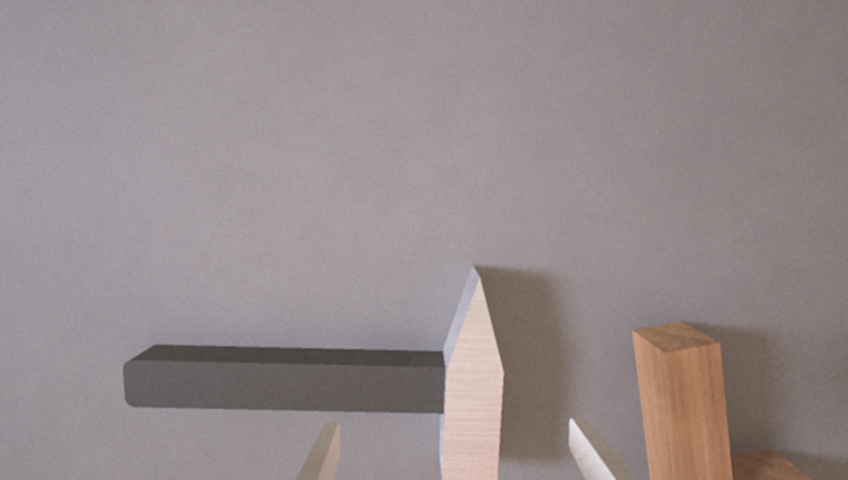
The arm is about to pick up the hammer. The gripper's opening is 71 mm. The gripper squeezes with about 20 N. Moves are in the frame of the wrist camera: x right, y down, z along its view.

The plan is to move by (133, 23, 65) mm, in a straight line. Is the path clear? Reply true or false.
true

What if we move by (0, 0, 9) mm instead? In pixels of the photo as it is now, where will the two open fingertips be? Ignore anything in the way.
(345, 423) and (560, 419)

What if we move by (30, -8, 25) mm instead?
(435, 383) and (629, 380)

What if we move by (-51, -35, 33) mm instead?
(225, 304) and (409, 302)

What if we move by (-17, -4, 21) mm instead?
(302, 398) and (500, 394)

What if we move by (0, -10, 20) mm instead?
(350, 381) and (550, 377)

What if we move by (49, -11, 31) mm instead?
(486, 370) and (672, 367)
